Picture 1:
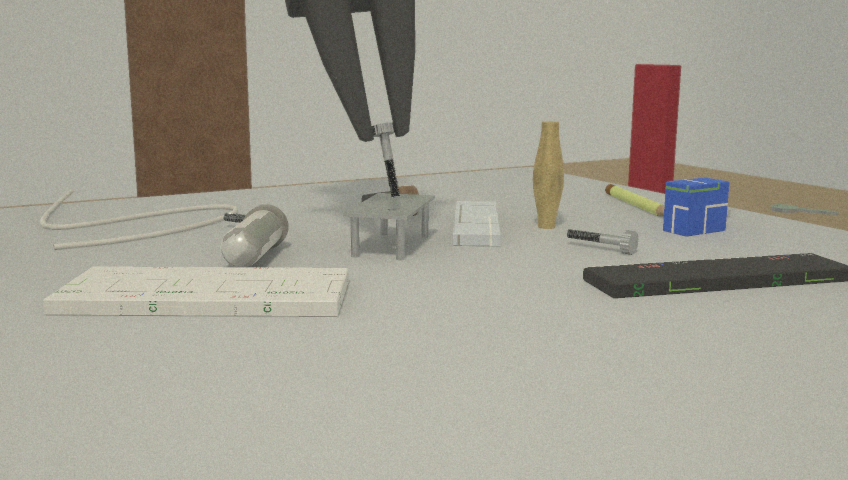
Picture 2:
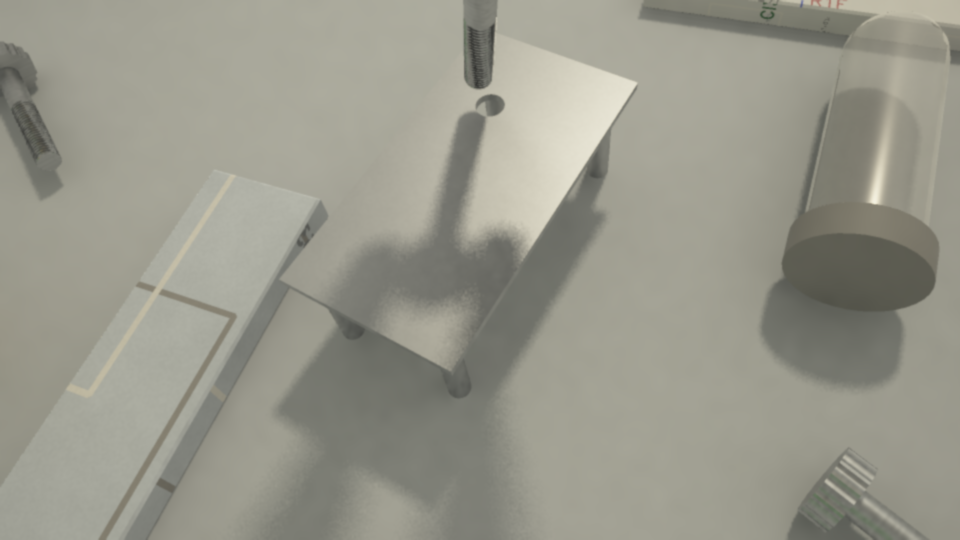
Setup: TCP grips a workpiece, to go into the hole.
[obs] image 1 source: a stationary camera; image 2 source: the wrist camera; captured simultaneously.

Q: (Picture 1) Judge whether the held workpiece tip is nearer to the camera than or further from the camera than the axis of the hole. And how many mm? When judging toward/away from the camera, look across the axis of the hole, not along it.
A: 0.5 mm nearer
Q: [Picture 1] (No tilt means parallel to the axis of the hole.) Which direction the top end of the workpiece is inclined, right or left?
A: It is inclined to the left.
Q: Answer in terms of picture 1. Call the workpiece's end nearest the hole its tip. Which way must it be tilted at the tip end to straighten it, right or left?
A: left
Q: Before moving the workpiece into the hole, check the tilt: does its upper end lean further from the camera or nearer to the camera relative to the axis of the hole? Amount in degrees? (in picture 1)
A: 15° further
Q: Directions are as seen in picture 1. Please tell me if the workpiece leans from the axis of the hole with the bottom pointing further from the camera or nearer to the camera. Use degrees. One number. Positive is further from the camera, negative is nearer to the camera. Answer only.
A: -15
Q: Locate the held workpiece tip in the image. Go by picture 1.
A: x=395, y=197
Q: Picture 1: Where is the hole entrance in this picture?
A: x=392, y=209
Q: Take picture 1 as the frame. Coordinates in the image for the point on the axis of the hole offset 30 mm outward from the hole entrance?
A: x=392, y=159
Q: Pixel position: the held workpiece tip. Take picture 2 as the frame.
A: x=478, y=76
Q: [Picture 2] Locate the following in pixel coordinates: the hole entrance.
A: x=490, y=105
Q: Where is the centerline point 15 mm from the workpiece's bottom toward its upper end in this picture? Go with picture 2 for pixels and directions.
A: x=479, y=37
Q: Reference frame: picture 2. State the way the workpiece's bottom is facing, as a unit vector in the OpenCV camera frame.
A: [-0.02, 0.23, 0.97]
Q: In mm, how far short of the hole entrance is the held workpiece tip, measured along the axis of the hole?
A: 7.5 mm
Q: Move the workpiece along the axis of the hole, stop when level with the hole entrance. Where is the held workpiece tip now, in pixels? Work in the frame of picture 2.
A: x=482, y=102
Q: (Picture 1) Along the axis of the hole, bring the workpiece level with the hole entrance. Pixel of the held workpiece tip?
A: x=395, y=209
